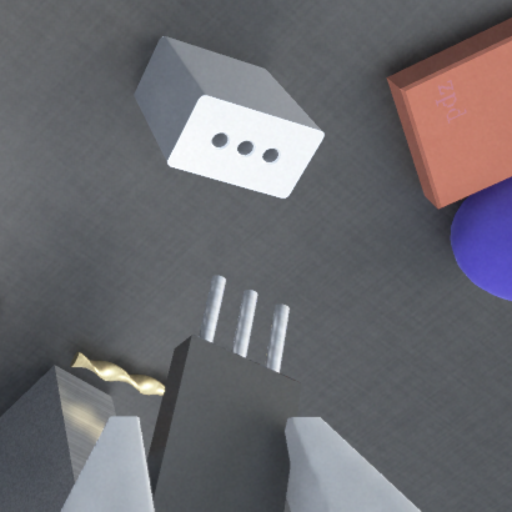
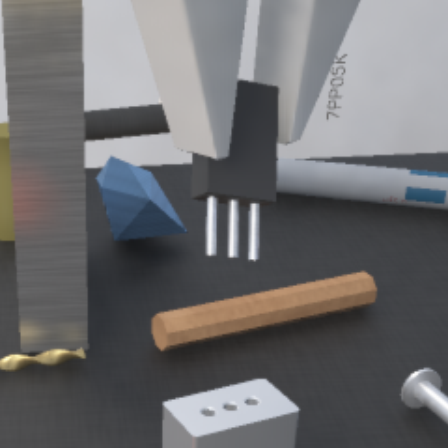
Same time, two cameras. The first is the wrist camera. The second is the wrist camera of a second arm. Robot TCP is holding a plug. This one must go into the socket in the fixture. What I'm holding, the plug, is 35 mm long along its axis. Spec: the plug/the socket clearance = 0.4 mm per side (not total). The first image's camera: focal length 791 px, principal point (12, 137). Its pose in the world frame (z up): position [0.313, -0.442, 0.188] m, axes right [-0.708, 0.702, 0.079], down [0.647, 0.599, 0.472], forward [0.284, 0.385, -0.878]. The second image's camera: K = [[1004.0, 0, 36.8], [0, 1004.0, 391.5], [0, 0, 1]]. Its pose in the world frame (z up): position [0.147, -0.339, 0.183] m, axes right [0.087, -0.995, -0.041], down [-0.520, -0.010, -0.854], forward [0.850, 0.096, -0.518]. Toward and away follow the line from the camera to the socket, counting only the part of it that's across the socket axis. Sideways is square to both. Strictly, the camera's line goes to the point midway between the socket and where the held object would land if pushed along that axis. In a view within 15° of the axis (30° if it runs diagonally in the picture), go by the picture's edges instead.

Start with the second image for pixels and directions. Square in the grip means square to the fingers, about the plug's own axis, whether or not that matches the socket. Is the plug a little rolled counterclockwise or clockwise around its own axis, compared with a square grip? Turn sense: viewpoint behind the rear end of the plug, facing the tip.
Clockwise

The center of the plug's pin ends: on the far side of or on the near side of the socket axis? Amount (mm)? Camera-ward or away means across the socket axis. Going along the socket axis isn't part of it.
11.3 mm to the far side

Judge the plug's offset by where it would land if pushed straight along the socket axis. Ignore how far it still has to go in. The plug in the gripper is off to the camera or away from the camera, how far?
Away from the camera, 11.3 mm.

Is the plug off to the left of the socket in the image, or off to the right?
It's off to the left.

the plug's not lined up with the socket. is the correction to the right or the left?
to the right

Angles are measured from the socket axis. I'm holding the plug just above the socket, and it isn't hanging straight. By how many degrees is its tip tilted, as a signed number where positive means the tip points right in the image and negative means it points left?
2°

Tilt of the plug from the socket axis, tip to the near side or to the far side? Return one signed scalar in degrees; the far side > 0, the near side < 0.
-34

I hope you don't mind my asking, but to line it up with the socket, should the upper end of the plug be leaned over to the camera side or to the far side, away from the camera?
Camera side

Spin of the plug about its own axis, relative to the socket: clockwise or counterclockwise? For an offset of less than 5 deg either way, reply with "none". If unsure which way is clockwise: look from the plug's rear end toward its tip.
none
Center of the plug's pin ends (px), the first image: (250, 293)
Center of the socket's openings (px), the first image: (245, 148)
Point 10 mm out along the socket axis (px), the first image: (266, 178)
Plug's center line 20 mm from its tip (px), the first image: (225, 422)
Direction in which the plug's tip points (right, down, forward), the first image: [0.34, -0.74, 0.58]
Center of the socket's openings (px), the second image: (230, 406)
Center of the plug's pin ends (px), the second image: (232, 257)
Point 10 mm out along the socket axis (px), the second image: (233, 364)
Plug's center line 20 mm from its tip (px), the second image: (234, 159)
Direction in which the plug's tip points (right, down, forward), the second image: [-0.03, 1.00, -0.04]
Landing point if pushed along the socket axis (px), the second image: (224, 378)
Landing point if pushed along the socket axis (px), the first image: (196, 191)

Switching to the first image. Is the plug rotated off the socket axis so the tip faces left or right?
Right

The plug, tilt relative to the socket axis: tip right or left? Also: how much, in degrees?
33 deg right

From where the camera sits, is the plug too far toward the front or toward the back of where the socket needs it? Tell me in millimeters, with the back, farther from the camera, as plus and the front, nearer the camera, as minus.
+2.7 mm

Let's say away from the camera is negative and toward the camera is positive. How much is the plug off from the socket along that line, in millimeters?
-2.7 mm
